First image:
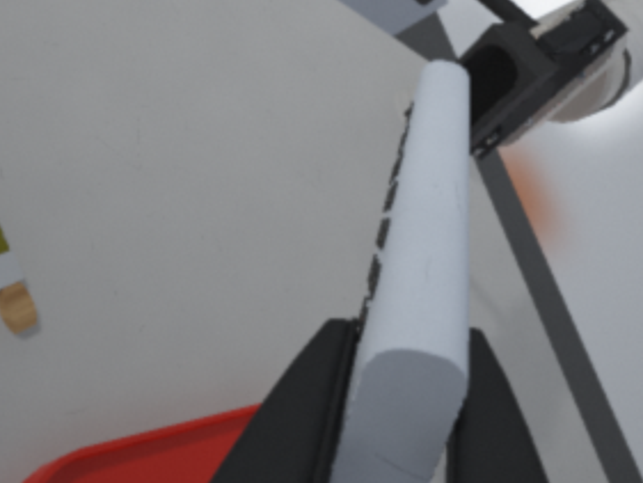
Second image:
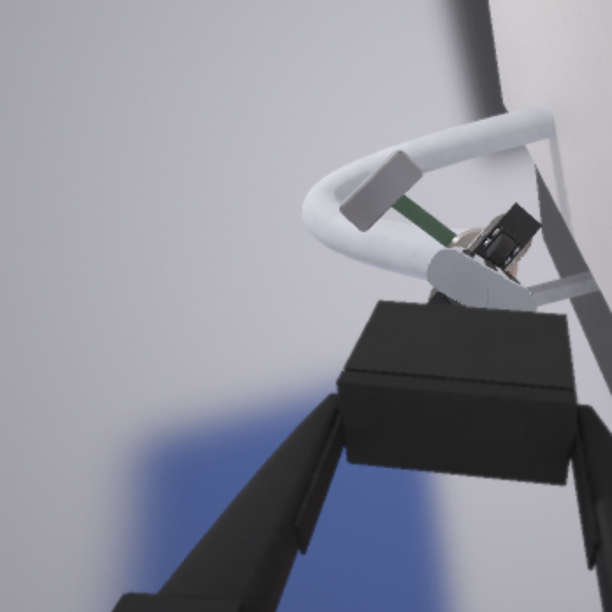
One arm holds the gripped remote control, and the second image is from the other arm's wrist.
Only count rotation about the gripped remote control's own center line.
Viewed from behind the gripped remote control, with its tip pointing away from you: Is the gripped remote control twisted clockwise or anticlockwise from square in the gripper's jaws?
clockwise
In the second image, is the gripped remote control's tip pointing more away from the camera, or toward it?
toward
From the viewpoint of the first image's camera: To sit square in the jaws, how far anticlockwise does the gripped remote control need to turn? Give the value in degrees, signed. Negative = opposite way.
12
